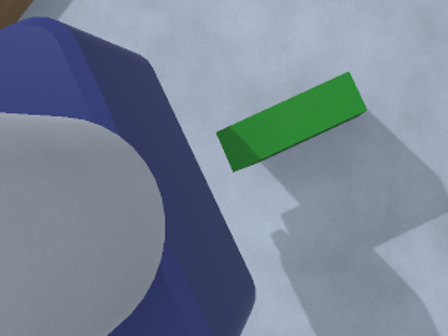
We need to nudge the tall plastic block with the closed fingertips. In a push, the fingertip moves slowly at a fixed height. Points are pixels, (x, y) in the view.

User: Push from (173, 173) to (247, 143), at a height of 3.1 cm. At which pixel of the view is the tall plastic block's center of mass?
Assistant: (298, 123)

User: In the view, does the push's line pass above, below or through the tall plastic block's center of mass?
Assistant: Through it

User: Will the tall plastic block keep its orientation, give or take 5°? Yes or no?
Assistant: Yes
